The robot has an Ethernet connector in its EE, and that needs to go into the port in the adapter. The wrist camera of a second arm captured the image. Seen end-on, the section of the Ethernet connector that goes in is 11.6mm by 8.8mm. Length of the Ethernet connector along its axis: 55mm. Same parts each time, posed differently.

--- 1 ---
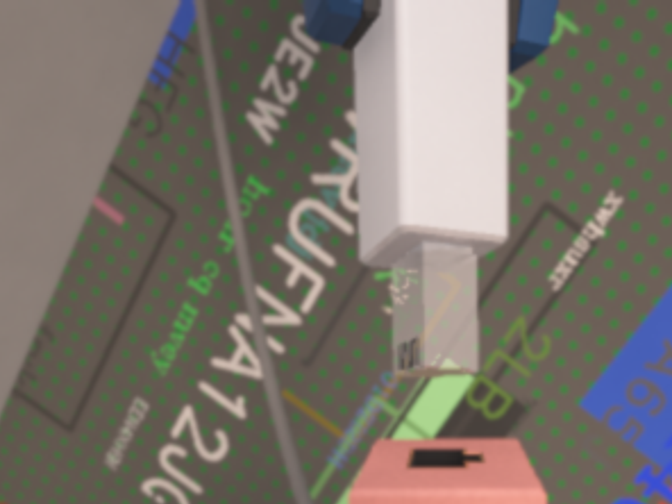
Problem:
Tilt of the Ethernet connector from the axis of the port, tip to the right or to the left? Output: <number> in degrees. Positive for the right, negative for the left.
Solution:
0

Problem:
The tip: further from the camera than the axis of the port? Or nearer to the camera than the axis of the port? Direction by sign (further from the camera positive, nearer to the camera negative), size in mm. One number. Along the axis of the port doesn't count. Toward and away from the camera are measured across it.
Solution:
1.8
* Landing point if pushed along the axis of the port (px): (432, 455)
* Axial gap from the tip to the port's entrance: 11.0 mm

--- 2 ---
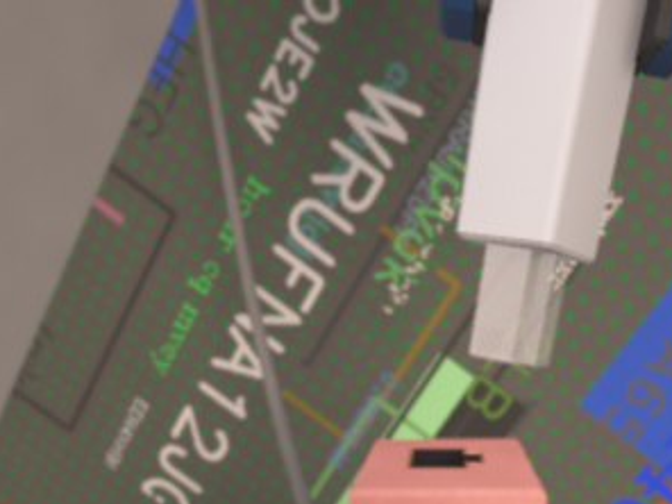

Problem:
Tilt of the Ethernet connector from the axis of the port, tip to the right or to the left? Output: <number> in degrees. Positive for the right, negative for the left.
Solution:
-9

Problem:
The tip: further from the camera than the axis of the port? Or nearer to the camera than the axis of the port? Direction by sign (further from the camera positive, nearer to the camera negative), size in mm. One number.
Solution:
13.0
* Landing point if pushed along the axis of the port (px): (505, 440)
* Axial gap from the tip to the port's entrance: 11.8 mm

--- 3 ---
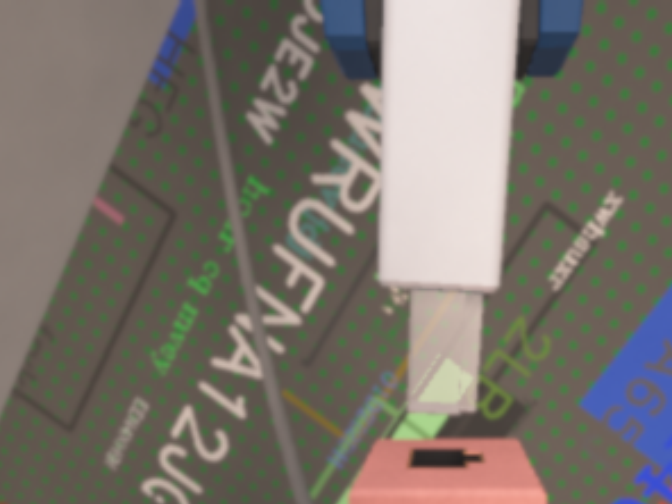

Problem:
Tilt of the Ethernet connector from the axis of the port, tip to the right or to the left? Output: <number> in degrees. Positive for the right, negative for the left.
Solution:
-3

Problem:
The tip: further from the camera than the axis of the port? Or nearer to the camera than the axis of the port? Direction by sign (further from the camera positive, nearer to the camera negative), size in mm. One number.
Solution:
2.1
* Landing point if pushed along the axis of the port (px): (434, 454)
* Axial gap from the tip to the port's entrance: 6.4 mm

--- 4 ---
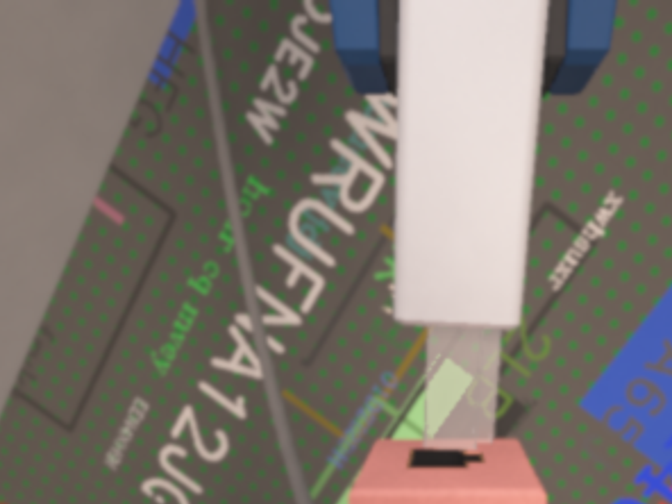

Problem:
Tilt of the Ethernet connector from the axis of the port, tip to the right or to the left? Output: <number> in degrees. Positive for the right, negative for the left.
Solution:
-3

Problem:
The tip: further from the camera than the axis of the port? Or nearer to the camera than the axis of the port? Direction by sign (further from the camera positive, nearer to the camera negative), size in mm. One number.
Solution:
-1.7
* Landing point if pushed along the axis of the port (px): (449, 460)
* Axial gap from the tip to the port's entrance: 3.1 mm

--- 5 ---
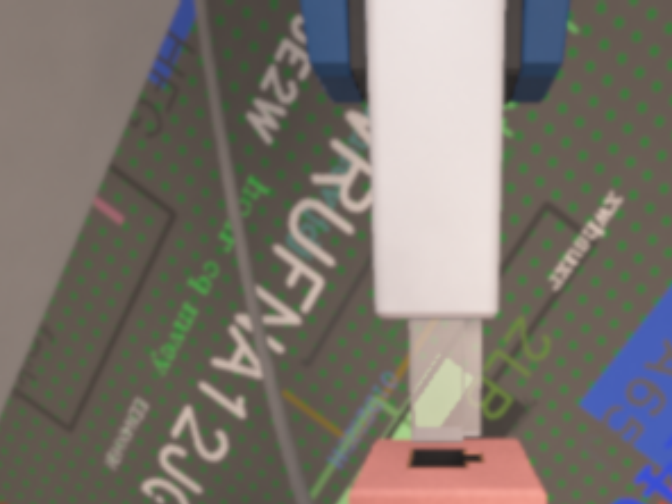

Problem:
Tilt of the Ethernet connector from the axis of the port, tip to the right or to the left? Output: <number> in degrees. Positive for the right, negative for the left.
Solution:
0

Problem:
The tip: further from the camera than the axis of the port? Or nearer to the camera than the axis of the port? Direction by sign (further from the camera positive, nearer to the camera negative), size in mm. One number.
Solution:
0.0
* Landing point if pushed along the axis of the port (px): (438, 457)
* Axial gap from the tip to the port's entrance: 3.2 mm

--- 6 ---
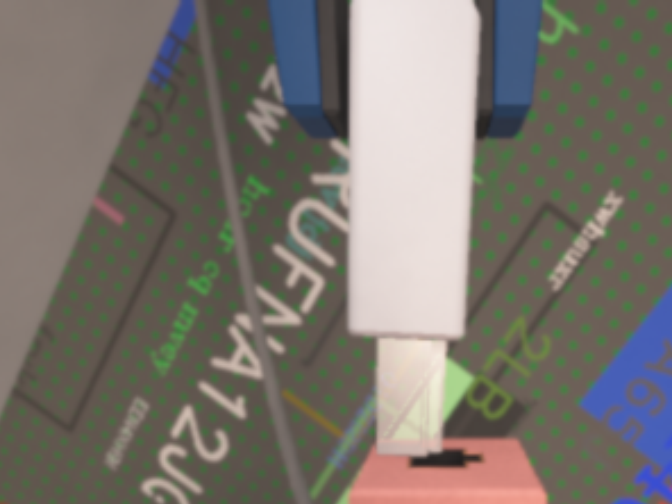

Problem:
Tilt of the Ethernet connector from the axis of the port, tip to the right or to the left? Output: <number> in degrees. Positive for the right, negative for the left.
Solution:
-3

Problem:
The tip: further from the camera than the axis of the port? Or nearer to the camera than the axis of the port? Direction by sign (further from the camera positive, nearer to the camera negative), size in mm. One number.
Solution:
3.4
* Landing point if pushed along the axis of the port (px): (399, 453)
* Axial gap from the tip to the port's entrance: 0.5 mm

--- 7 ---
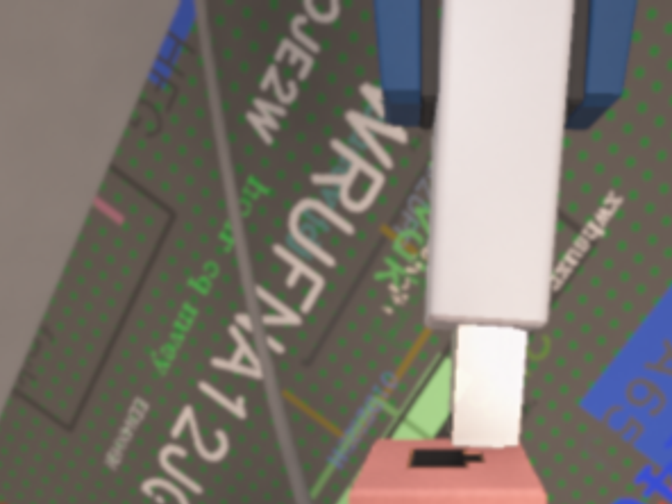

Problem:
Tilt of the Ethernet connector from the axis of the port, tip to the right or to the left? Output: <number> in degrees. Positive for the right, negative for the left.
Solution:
-3

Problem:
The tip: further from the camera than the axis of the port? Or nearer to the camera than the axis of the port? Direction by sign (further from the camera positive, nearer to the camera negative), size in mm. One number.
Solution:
0.7
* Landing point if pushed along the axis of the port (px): (473, 456)
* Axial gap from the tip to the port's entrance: 1.8 mm

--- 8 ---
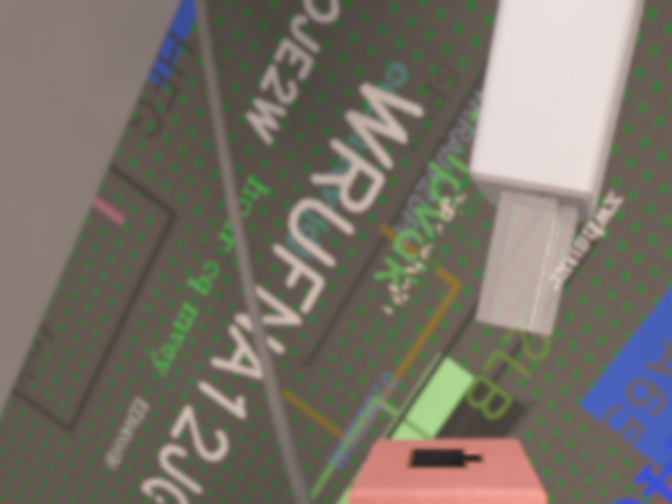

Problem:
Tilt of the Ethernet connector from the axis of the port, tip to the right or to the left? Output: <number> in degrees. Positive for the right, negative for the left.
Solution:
-11

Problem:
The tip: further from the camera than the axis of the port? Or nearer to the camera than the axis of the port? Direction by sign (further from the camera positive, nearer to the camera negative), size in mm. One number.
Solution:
1.6
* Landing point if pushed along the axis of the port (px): (504, 455)
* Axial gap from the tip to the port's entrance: 16.8 mm
